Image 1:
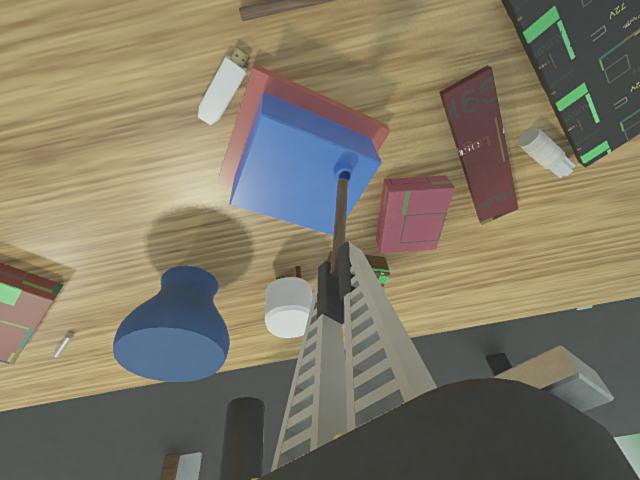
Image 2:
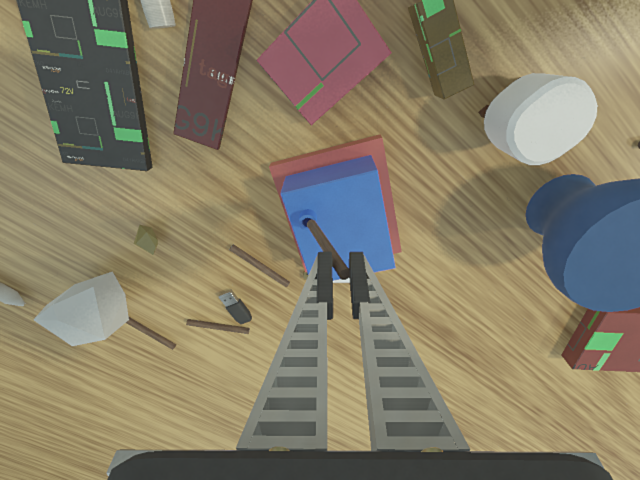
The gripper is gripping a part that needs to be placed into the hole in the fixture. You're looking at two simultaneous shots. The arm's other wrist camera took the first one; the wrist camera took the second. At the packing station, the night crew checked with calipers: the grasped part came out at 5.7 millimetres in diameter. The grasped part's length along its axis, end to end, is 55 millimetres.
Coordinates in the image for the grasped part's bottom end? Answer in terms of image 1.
(342, 182)

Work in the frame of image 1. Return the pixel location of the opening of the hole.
(344, 176)

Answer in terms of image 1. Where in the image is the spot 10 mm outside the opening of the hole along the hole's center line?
(347, 187)

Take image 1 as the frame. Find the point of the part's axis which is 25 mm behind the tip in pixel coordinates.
(340, 220)

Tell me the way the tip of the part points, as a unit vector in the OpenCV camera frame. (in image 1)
[0.08, -0.83, 0.55]

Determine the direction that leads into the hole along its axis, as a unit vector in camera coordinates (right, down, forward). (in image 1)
[-0.09, -0.66, 0.74]

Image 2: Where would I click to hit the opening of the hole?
(307, 223)

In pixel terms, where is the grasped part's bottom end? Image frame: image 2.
(311, 224)

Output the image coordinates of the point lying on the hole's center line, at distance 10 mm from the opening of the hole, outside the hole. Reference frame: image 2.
(306, 231)

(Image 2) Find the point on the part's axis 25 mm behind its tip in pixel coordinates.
(324, 243)

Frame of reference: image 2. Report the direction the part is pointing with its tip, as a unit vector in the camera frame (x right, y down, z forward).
[-0.29, -0.44, 0.85]

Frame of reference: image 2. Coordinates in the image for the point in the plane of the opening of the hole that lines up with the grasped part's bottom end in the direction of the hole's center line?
(311, 222)

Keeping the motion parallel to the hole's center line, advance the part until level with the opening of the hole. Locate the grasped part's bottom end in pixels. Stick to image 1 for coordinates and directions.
(342, 180)

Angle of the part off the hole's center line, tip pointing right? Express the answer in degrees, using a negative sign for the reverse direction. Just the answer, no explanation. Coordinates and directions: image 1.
+13

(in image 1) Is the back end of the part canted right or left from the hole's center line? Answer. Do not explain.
Left

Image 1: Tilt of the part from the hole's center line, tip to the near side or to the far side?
Near side

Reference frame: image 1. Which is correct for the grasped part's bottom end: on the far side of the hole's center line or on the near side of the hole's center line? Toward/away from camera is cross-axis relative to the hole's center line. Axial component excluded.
Far side

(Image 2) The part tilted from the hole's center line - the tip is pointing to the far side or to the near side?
Far side
